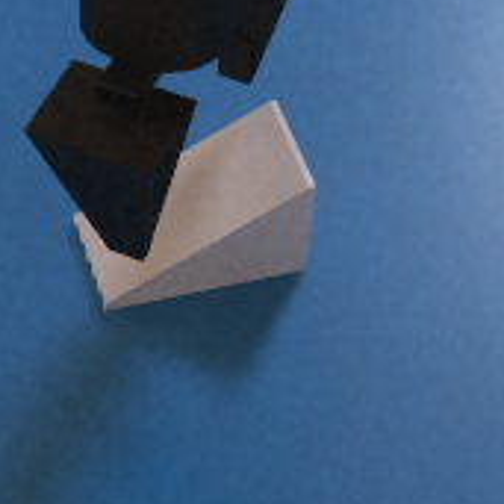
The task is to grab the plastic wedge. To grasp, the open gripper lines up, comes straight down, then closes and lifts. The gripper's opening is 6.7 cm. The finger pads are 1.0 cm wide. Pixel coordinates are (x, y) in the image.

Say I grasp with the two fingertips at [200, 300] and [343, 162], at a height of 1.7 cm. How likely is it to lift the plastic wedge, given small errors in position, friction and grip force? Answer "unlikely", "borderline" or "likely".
unlikely
